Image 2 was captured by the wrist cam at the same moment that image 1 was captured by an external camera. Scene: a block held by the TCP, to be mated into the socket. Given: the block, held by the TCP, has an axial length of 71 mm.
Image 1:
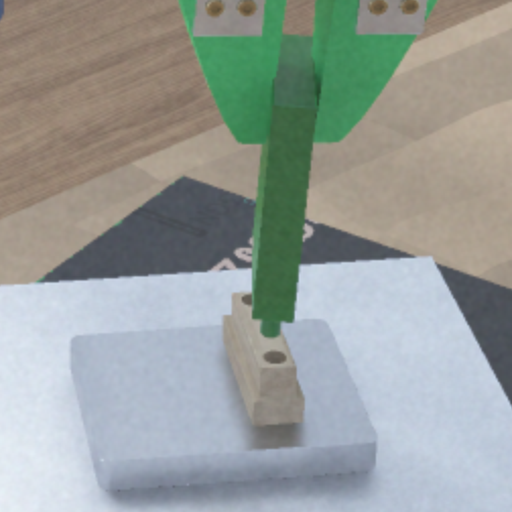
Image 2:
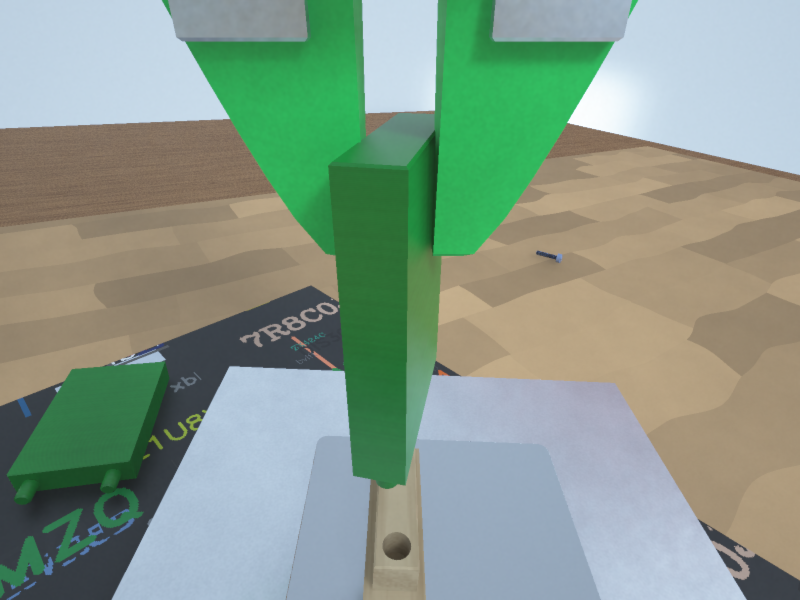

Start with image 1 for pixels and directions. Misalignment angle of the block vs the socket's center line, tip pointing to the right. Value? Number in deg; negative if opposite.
-3
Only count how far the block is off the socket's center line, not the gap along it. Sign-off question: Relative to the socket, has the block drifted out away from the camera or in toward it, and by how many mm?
In toward the camera, 7.3 mm
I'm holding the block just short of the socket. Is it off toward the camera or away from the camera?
It's off toward the camera.
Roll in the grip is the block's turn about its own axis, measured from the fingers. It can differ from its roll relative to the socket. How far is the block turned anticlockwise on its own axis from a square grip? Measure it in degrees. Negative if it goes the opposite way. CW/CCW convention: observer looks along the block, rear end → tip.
-12
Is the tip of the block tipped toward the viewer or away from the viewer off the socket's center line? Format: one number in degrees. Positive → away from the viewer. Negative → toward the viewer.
-1
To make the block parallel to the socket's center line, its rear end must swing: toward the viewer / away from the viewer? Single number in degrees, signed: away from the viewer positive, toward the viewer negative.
-1
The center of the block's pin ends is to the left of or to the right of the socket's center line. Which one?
right
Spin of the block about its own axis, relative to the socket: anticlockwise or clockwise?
clockwise
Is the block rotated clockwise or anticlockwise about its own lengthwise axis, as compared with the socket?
clockwise
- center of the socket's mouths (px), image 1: (263, 328)
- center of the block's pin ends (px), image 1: (269, 305)
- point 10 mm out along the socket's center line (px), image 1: (264, 296)
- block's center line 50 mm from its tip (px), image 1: (286, 140)
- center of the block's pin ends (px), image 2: (401, 432)
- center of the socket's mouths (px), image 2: (397, 489)
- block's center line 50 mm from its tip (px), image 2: (401, 247)
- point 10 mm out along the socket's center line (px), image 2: (399, 462)
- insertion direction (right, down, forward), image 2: [-0.06, 0.86, 0.51]
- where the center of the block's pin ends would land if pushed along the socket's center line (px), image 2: (398, 465)
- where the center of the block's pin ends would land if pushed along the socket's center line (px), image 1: (268, 343)
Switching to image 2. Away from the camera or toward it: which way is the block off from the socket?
away
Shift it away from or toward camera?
Toward
